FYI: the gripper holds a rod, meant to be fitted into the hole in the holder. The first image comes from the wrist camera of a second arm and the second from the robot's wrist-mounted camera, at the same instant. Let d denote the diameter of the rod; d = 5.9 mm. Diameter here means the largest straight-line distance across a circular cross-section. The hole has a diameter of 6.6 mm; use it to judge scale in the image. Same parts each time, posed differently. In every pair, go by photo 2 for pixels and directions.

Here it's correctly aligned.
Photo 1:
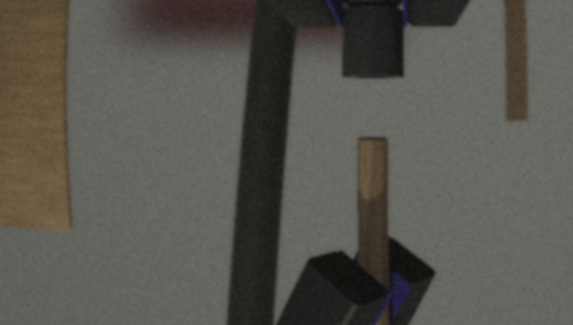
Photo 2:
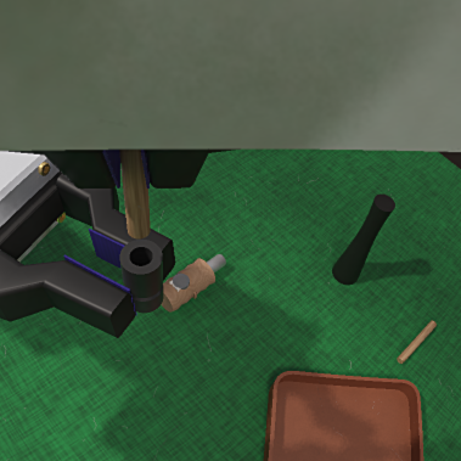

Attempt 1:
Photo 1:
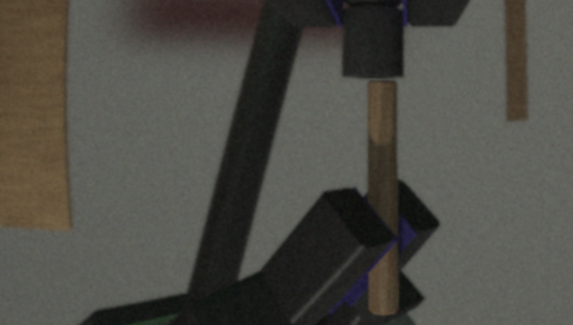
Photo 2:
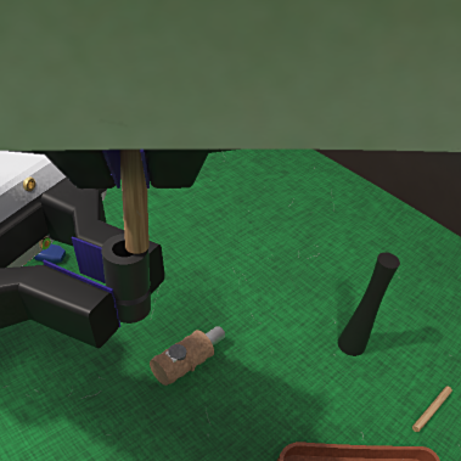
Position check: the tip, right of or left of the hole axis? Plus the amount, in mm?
3.1 mm right

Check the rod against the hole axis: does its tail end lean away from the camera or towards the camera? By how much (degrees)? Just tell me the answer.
0 degrees

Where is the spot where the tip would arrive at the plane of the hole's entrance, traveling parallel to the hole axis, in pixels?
(137, 248)

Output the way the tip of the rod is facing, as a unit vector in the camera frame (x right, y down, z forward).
[-0.02, 0.82, 0.56]

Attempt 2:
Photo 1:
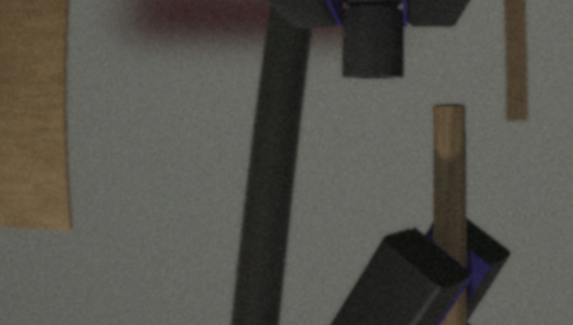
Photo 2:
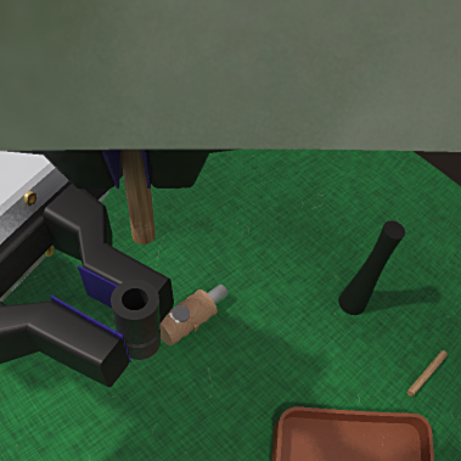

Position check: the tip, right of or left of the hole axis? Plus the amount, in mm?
3.6 mm right

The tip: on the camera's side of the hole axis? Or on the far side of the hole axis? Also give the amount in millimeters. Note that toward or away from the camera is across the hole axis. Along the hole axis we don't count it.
15.3 mm to the far side

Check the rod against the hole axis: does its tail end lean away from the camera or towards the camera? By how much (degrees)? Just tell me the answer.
2 degrees away

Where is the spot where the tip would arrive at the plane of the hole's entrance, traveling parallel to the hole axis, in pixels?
(144, 249)

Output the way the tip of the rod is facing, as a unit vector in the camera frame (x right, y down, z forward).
[0.02, 0.73, 0.68]

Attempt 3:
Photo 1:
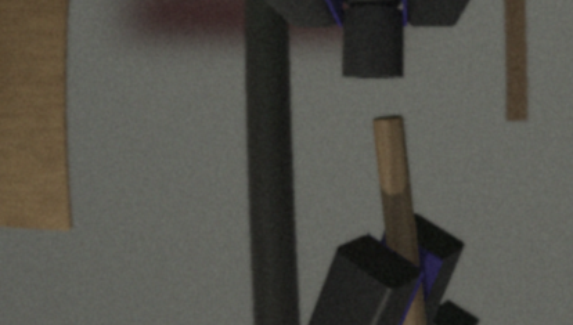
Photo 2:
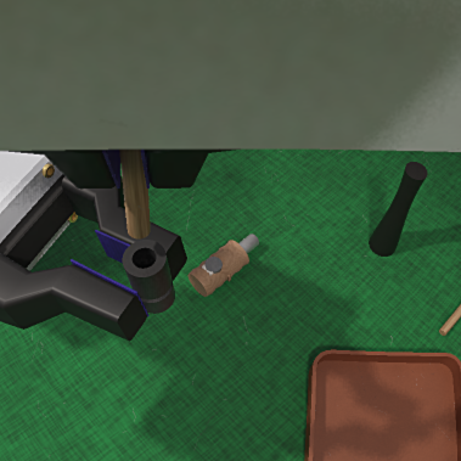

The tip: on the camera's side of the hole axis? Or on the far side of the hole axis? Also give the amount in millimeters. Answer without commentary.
3.6 mm to the far side

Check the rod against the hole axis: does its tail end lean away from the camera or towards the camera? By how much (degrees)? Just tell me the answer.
1 degree away

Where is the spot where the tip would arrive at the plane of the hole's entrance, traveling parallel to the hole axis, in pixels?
(143, 246)

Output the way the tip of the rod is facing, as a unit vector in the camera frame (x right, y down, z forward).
[-0.02, 0.67, 0.74]

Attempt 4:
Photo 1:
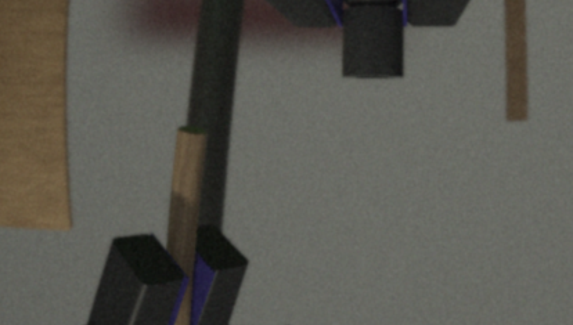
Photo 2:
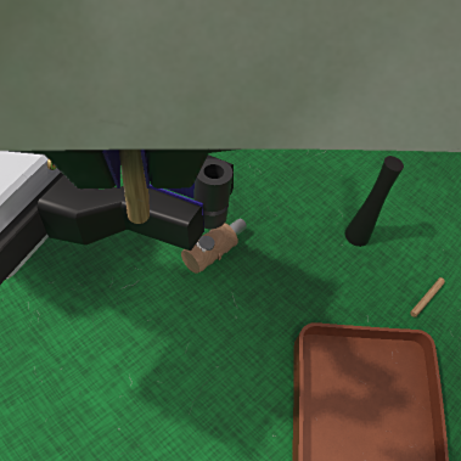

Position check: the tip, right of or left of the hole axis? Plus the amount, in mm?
21.6 mm left

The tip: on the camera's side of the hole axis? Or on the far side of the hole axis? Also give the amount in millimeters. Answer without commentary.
27.3 mm to the camera's side

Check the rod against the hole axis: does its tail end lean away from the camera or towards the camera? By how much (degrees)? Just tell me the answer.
12 degrees towards

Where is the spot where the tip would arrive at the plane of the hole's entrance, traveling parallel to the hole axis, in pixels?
(140, 238)

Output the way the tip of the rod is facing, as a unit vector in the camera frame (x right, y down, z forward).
[-0.03, 0.51, 0.86]

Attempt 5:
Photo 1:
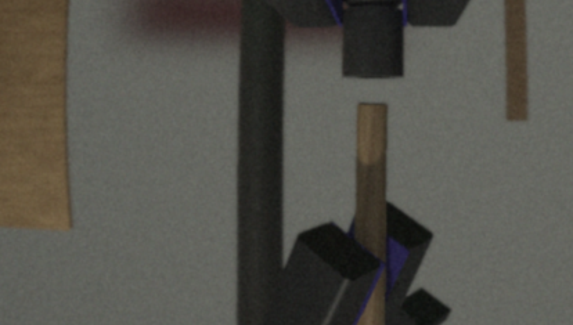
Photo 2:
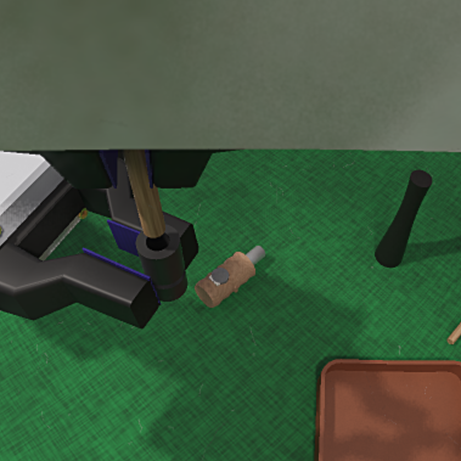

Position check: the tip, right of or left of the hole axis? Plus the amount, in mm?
0.1 mm left

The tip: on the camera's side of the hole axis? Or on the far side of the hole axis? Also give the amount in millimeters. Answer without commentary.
0.1 mm to the far side

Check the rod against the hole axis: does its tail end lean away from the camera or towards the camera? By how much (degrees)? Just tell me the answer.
1 degree towards

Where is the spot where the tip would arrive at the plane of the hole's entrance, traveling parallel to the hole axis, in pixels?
(157, 240)

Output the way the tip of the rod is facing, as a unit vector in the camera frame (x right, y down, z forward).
[0.10, 0.66, 0.74]
